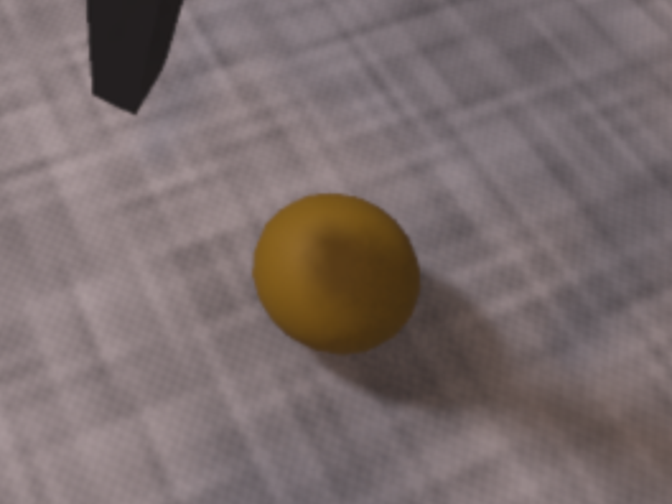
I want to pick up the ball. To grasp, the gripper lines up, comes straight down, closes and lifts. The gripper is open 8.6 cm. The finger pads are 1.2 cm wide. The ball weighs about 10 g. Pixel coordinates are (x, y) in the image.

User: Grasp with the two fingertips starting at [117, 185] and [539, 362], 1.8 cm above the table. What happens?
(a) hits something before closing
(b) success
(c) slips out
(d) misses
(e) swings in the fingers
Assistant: b
